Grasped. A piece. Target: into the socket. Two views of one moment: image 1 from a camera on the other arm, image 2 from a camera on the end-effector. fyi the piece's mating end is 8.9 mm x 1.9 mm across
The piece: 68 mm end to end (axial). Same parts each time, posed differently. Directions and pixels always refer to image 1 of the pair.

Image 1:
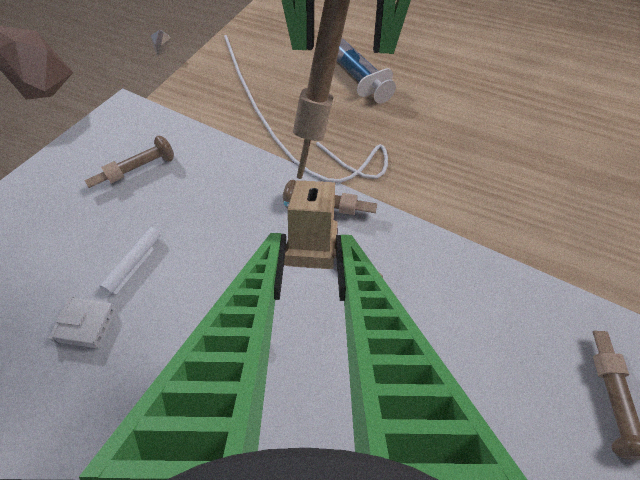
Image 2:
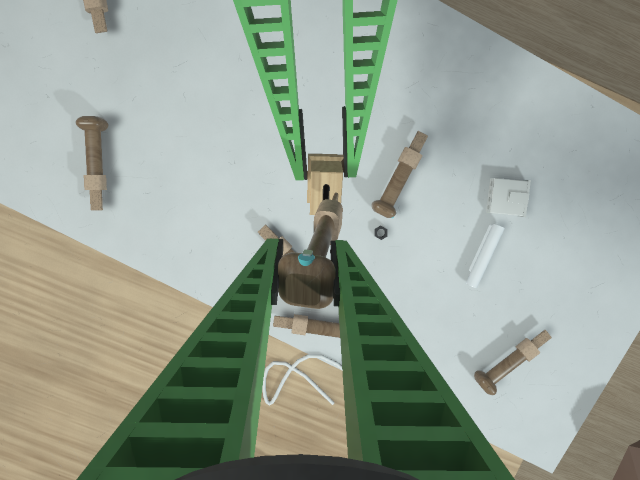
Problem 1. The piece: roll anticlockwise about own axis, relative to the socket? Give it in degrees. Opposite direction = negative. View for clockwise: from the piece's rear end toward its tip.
0

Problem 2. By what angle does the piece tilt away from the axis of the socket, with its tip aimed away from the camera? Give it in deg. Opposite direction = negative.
0

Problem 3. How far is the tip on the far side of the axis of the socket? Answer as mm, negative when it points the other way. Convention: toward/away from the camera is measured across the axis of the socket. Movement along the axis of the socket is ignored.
0

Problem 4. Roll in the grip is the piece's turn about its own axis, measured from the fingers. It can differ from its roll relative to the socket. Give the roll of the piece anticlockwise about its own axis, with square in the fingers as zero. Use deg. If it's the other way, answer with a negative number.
0

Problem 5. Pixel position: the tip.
(300, 173)

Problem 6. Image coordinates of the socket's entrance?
(312, 194)

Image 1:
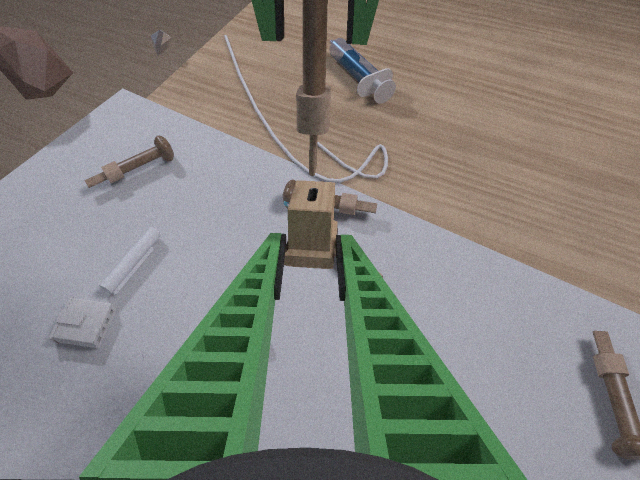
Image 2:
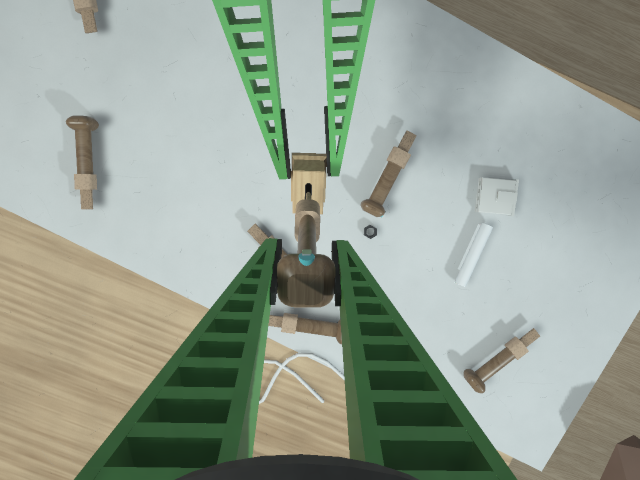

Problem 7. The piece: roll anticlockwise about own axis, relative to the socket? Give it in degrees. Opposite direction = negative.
0

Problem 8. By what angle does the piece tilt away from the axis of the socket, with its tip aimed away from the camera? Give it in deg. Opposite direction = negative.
0

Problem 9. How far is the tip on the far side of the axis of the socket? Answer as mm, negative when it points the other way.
0

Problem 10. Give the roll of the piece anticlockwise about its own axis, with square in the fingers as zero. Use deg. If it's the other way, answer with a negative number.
0

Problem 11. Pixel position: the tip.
(313, 170)

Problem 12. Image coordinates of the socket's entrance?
(312, 194)

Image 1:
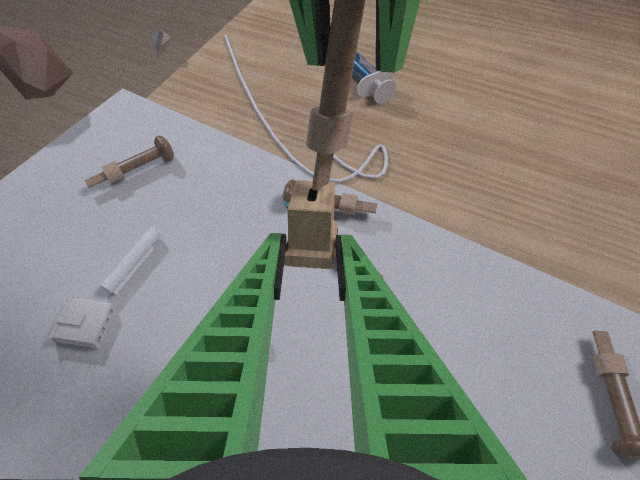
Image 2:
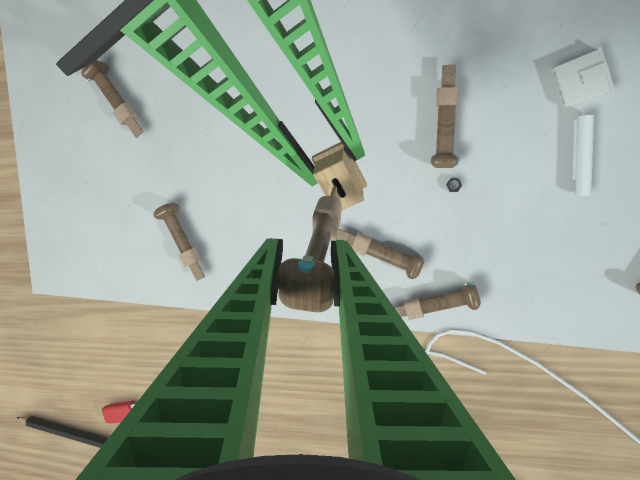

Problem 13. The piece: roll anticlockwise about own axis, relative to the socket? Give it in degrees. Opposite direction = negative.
-30

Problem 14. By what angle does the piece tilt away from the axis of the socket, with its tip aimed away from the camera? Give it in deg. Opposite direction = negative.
1

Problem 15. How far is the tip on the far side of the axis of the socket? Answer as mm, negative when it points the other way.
1

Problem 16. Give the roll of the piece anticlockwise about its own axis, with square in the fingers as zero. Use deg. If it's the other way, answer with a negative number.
0

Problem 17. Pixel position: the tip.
(320, 185)

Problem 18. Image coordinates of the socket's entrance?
(312, 194)

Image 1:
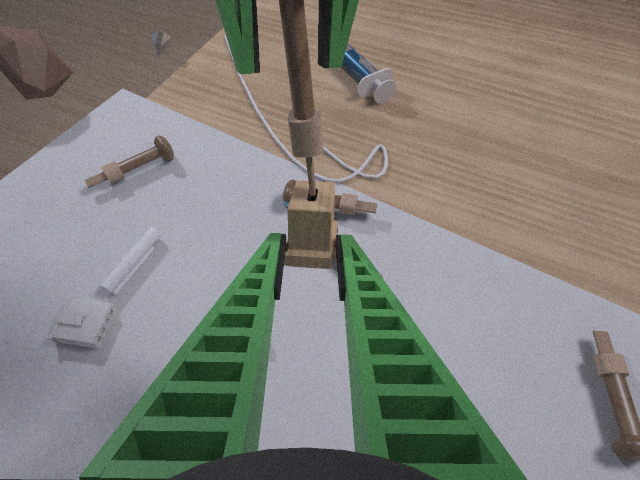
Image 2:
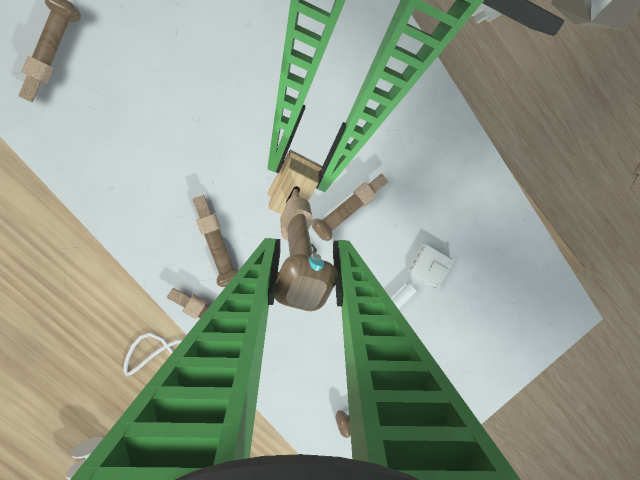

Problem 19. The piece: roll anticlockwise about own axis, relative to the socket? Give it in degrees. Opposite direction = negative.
6

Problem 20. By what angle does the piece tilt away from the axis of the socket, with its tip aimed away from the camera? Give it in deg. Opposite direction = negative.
-1

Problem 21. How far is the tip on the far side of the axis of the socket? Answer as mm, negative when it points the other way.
0

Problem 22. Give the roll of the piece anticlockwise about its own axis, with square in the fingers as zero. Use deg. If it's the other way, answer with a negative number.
-21

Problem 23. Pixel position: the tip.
(312, 189)

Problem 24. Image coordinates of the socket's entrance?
(312, 194)

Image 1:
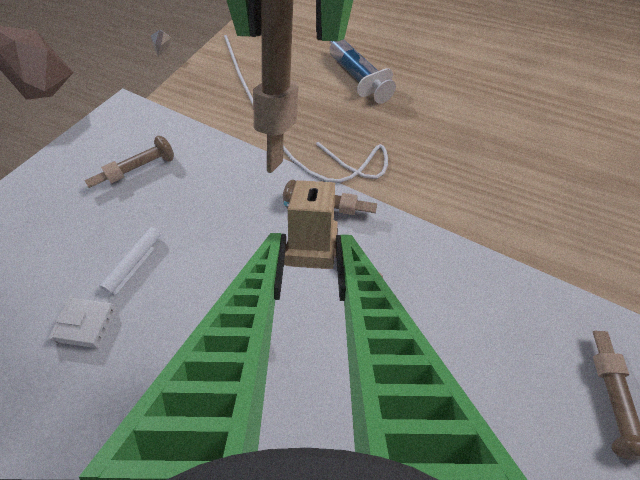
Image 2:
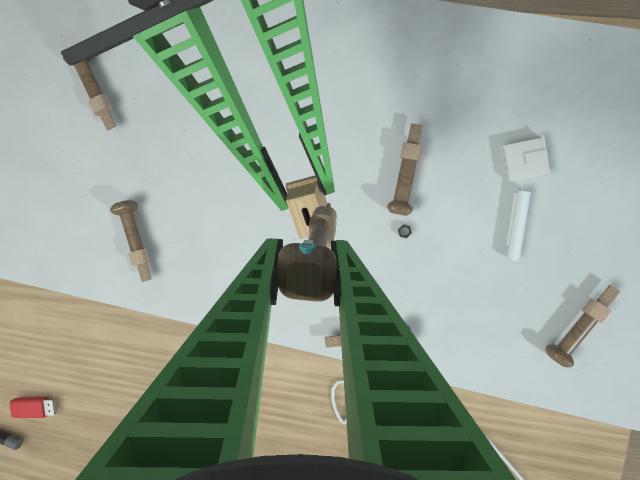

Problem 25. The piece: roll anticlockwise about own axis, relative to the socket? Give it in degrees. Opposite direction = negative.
-18

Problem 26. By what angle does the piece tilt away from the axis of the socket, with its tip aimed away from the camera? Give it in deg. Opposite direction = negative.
7

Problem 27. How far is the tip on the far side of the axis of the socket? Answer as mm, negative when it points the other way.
-3

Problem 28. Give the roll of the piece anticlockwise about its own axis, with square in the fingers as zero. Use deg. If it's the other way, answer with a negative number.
-1

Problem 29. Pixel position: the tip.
(274, 166)

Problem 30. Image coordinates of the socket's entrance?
(312, 194)
